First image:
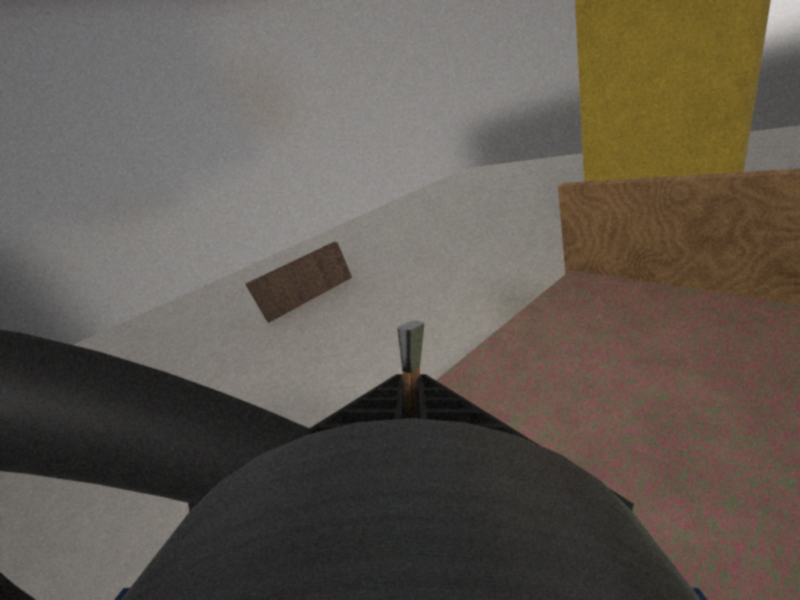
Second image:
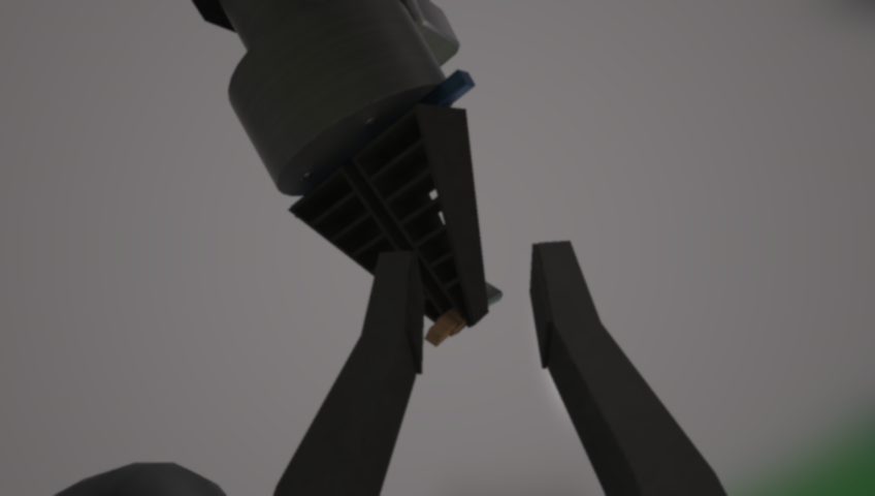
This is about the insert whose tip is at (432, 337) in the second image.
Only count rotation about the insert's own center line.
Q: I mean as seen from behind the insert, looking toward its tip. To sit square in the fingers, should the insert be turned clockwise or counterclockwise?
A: Counterclockwise
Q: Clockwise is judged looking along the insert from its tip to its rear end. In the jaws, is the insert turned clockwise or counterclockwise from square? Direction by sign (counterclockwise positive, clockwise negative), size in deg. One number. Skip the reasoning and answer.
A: 32
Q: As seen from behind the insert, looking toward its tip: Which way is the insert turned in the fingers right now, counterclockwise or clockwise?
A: Clockwise
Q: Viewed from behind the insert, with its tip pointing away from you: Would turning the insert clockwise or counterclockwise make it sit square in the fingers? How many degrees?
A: 32° counterclockwise
